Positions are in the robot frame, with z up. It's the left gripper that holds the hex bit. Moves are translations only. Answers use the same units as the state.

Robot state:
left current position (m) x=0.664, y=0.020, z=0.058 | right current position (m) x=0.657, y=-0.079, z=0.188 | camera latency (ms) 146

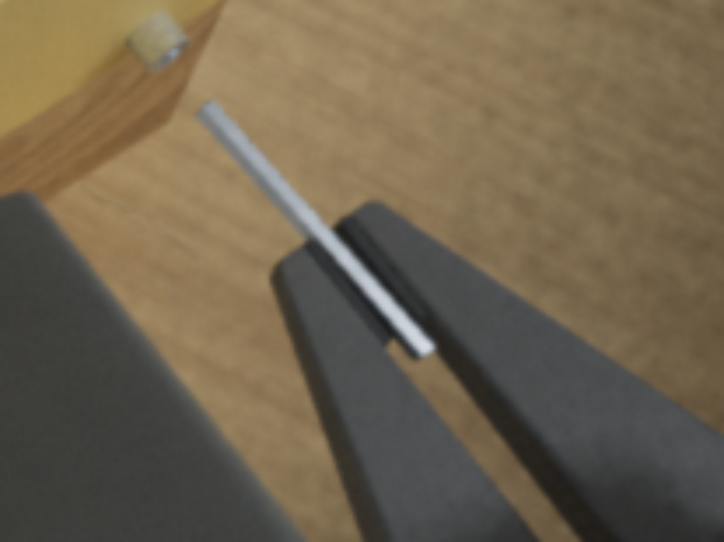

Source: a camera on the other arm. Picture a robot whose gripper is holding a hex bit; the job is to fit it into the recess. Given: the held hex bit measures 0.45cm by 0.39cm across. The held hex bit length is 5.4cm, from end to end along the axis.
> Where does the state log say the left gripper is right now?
x=0.664, y=0.020, z=0.058
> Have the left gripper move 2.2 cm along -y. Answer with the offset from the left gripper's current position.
x=0.000, y=-0.022, z=0.000
